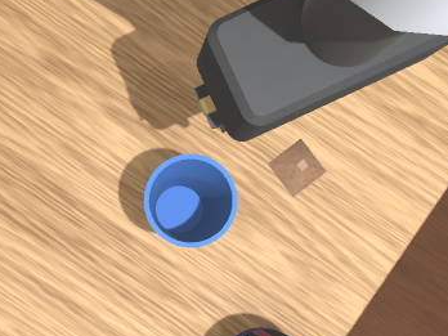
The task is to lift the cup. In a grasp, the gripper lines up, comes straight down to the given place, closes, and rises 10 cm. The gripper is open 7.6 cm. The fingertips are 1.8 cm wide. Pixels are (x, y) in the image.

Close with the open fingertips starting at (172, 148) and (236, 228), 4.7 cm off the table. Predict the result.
It's held firmly, and lifts cleanly.
